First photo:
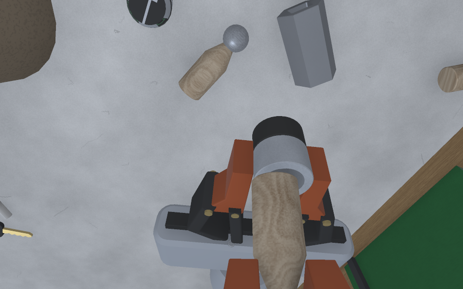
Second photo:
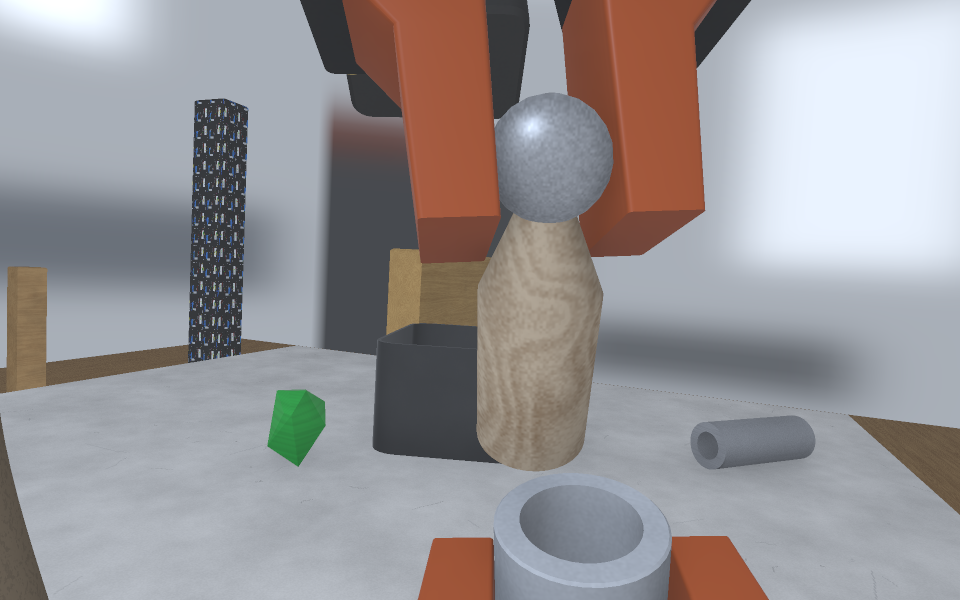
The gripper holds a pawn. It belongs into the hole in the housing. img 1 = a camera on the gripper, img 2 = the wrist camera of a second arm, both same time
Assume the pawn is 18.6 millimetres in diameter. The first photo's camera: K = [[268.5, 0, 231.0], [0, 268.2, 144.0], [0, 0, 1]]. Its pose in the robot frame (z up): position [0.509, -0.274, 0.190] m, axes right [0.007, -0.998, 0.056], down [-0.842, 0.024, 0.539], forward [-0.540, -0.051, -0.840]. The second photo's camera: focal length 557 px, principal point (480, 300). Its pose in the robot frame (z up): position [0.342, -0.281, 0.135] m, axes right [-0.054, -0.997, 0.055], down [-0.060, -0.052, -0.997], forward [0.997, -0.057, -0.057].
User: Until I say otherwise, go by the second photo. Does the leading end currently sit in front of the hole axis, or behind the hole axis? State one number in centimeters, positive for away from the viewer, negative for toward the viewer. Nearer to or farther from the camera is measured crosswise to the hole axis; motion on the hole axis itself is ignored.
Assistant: 1.05
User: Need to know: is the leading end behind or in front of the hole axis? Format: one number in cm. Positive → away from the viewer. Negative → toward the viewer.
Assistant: 1.05
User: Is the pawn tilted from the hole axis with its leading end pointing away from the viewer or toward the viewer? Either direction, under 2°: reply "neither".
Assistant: away
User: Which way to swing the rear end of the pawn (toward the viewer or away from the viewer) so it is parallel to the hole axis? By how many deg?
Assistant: away, 13.9°
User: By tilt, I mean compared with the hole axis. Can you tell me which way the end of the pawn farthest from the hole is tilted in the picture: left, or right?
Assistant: Right
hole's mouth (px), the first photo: (283, 182)
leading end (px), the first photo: (274, 181)
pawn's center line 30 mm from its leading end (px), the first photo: (279, 260)
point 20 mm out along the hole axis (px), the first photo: (288, 220)
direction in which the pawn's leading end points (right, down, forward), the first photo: [0.02, -0.85, 0.53]
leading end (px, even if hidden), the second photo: (530, 433)
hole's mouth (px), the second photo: (580, 520)
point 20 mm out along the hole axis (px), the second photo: (583, 403)
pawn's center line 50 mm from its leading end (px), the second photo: (550, 142)
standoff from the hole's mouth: 0.91 cm
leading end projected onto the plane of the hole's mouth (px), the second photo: (530, 479)
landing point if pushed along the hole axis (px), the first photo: (272, 164)
